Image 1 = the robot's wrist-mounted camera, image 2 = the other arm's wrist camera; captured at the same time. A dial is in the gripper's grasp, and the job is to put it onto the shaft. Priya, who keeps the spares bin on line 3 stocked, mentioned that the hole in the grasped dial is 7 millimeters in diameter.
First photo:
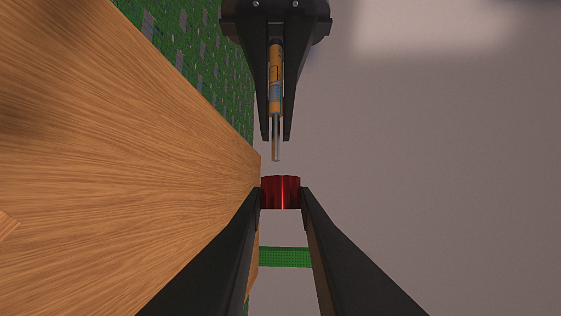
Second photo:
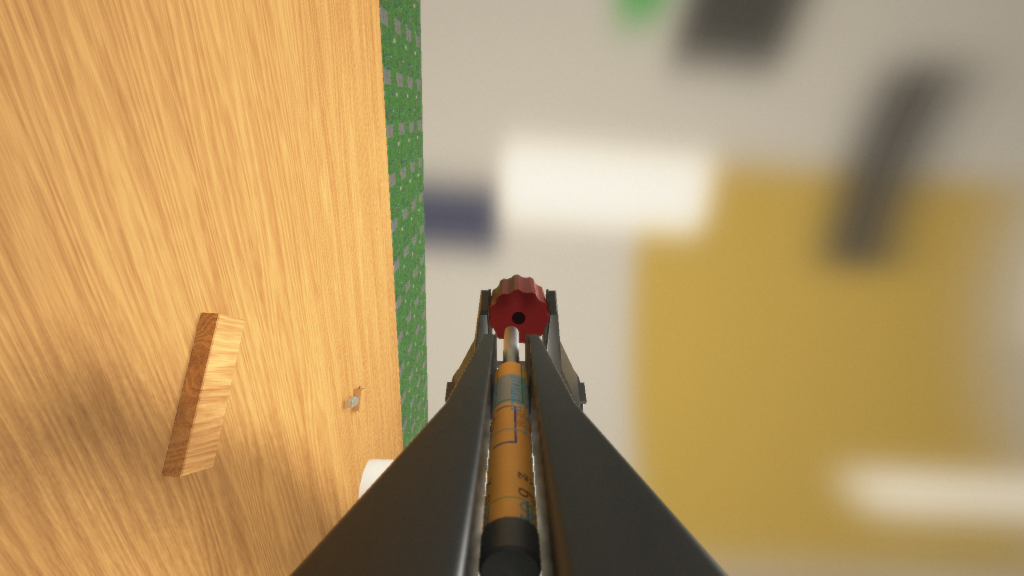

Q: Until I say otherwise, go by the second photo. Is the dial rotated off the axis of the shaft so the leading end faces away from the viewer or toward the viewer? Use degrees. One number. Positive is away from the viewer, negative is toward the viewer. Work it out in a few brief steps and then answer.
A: Leading end at [518, 318]
20 mm back along its center line: [518, 302]
If it were straight, that would be at [518, 304]
The difference has a component of 1.5 px toward the viewer
At about 1.71 px/mm, that's 1.5 / 1.71 = 0.9 mm
Its rear end leans asin(0.9 / 20) = 3° that way, so its leading end points away from the viewer
=> 3
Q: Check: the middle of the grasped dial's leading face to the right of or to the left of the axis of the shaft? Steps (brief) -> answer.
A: Leading end at [518, 318], shaft at [511, 332]
Gap along the axis ≈ 13.4 mm
Pushed straight on, it lands at [519, 328]
Its miss has a component of 7.9 px to the right
Scale that way ≈ 2.13 px/mm
Offset = 7.9 / 2.13 = 3.7 mm
=> Right
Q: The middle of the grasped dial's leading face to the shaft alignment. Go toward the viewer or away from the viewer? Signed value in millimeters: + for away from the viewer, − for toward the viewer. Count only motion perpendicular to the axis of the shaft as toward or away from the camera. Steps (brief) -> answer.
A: The second photo: leading end at [518, 318], shaft at [511, 332]
The first photo: leading end at [280, 178], shaft at [275, 160]
Let g be the gap along the axis, d the offset away from the second photo's camera, and s the offset to the right in the second photo
s ≈ 3.7 mm
In the second photo it looks 7.1 mm out along the axis: 0.41 g - 0.91 d + 0.02 s = 7.1
In the first photo it looks 13.4 mm out along the axis: 0.97 g - 0.26 d = 13.4
Solving: g = 13.4 mm, d = -1.7 mm
=> 1.7
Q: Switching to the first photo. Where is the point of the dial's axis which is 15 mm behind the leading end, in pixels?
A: [280, 197]
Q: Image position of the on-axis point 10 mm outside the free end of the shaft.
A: [275, 173]
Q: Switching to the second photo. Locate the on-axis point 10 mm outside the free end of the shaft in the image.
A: [511, 324]
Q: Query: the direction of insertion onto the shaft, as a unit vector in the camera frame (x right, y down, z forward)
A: [0.00, 0.29, -0.96]
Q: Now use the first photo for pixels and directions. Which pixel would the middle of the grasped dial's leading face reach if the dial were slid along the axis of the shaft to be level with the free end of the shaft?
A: [280, 161]
